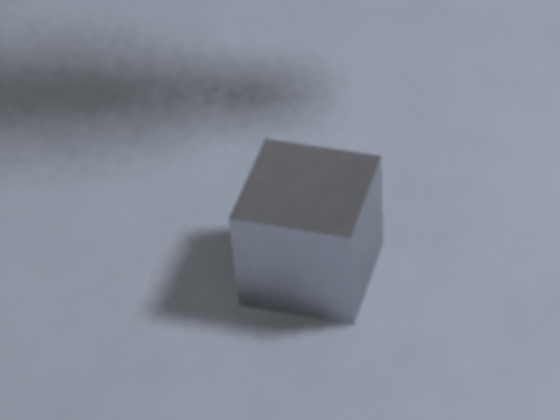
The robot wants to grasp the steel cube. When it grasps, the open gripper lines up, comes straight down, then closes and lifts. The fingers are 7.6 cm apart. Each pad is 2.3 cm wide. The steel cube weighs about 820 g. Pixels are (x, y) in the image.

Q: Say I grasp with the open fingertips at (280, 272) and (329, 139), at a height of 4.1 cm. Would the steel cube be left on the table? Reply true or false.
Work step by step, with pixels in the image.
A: Way in: clear.
The fingers overlap it by 0.6 cm from their tips.
Width at the pads: 4.6 cm
Once gripped, the pads press on it head-on.
Weight: about 820 g
Center of mass: (309, 231), 0.1 cm horizontally from the middle of where it's gripped
The pads can hold that.
Answer: false
